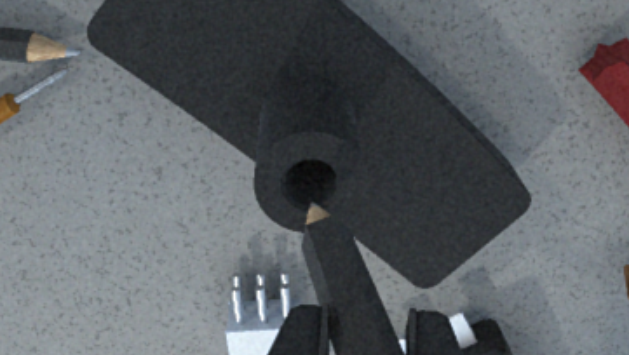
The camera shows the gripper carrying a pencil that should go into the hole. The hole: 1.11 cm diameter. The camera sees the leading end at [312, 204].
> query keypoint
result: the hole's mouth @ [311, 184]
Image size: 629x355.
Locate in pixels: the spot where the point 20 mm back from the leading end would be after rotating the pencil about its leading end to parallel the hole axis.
[315, 254]

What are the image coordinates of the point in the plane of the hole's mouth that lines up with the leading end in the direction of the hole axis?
[312, 204]

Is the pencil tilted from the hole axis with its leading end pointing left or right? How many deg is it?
8.4° left

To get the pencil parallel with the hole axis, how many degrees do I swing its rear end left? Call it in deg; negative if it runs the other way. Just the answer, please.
8.4

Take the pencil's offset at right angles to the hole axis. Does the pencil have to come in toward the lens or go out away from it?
in

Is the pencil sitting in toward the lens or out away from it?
out

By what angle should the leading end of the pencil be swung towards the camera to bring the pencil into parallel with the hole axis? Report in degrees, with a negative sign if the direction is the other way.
-0.4

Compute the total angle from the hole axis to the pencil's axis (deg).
8.5
